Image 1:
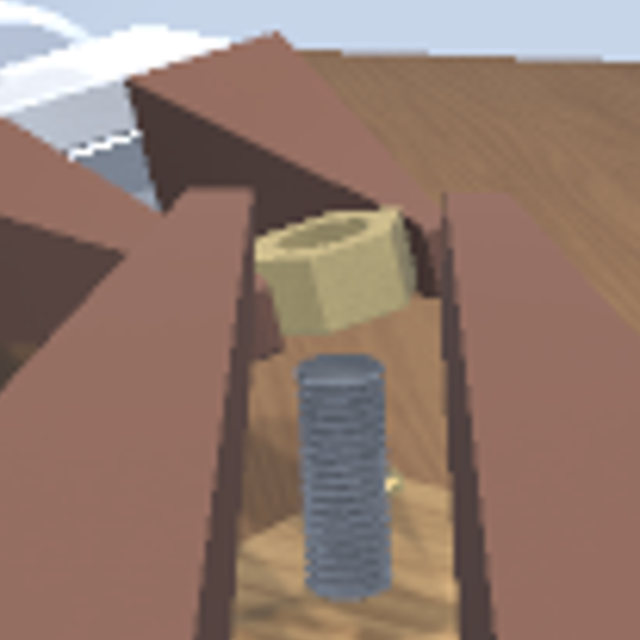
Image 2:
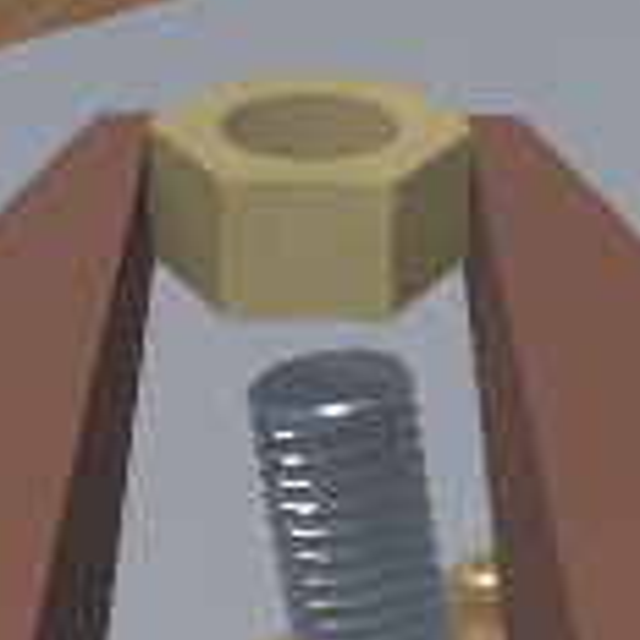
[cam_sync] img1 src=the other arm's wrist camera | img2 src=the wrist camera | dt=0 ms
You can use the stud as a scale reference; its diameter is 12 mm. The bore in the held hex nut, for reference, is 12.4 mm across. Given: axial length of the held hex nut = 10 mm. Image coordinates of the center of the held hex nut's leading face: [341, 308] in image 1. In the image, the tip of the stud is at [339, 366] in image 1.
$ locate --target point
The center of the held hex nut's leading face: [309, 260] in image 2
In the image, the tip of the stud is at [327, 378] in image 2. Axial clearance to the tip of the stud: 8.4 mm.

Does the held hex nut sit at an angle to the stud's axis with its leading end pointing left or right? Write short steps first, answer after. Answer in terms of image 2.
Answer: Leading end at [309, 260]
10 mm back along its center line: [310, 128]
If it were straight, that would be at [286, 124]
The difference has a component of 22.6 px right
At about 14.69 px/mm, that's 22.6 / 14.69 = 1.5 mm
Its tail end leans asin(1.5 / 10) = 9° that way, so its leading end points left
So: left
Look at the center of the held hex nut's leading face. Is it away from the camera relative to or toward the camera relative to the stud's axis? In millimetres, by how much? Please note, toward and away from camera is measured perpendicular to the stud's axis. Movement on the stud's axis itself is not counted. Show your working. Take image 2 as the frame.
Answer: Image 2: leading end at [309, 260], stud at [327, 378]
Image 1: leading end at [341, 308], stud at [339, 366]
Let g be the gap along the axis, d the offset away from image 2's camera, and s the offset to the right in image 2
s ≈ 0.1 mm
In image 2 it looks 8.4 mm out along the axis: 0.93 g + 0.37 d = 8.4
In image 1 it looks 7.5 mm out along the axis: 0.94 g - 0.3 d - 0.14 s = 7.5
Solving: g = 8.5 mm, d = 1.4 mm
So: away, 1.4 mm
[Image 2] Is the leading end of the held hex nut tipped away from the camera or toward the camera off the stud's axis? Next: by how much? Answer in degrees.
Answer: away, 7°
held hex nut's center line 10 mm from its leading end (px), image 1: [323, 235]
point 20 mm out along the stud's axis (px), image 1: [333, 219]
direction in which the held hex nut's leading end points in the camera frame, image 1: [0.23, 0.93, 0.27]
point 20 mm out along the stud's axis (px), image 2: [282, 107]
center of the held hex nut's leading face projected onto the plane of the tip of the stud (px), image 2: [327, 370]
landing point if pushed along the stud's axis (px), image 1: [344, 369]
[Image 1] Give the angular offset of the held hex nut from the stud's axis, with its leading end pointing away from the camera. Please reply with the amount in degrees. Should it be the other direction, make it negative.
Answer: -3
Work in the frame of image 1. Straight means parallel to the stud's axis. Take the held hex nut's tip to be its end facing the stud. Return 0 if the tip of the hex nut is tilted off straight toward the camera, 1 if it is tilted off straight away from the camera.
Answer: 0
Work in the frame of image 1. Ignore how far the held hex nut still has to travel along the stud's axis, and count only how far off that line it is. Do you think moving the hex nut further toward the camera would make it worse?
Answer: Yes
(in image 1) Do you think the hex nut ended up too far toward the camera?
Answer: Yes
